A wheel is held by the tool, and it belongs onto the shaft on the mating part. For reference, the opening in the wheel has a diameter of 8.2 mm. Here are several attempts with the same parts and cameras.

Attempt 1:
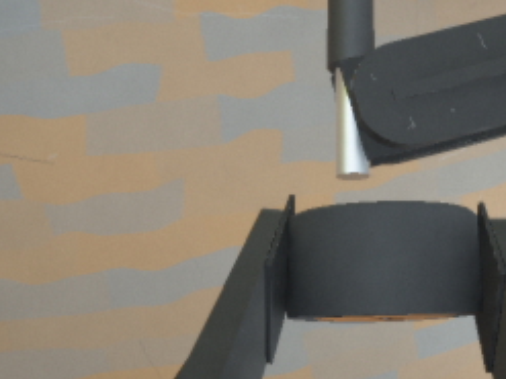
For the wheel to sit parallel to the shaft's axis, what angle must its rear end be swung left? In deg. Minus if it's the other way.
0

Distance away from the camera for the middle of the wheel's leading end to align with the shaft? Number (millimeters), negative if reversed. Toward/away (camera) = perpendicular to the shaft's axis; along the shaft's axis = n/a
-3

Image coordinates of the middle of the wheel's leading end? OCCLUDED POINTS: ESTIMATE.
[382, 219]

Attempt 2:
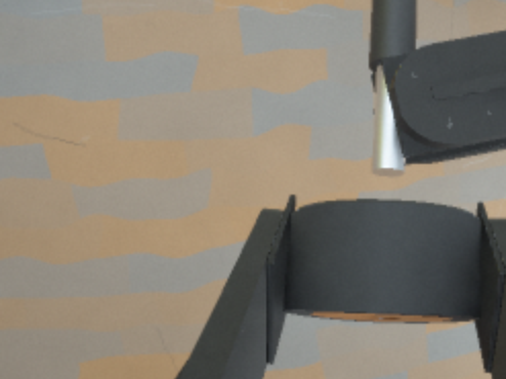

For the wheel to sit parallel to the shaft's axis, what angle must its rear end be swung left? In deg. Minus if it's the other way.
0

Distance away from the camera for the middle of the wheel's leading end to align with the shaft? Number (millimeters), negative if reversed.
0

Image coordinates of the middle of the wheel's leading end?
[386, 219]

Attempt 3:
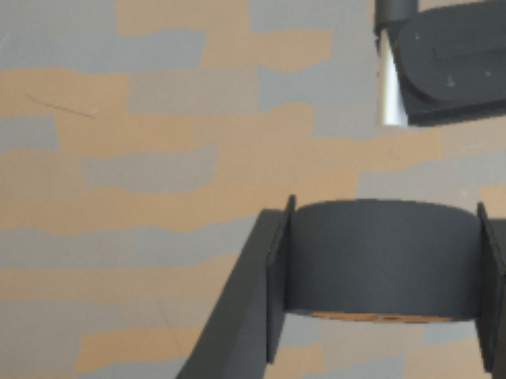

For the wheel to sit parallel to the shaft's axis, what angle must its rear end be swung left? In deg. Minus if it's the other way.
1

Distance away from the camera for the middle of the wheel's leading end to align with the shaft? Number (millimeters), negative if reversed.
2

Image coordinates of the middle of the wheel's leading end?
[386, 219]

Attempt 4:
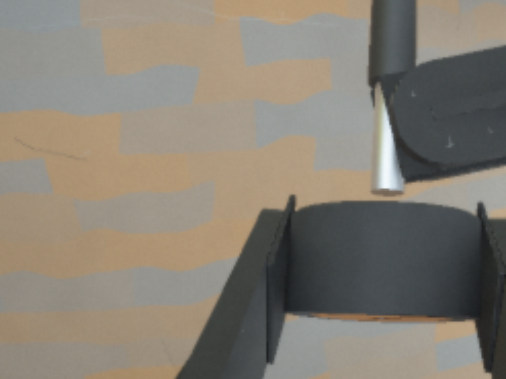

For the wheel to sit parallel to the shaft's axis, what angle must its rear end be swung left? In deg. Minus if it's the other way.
0

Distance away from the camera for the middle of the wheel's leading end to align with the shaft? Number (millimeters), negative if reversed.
-2

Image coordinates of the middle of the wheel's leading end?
[385, 219]

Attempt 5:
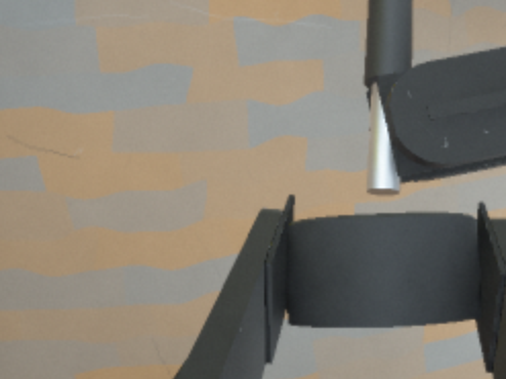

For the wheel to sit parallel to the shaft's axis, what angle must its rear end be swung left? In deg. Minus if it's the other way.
5

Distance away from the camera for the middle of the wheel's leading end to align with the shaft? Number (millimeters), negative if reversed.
0

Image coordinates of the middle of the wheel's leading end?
[381, 222]
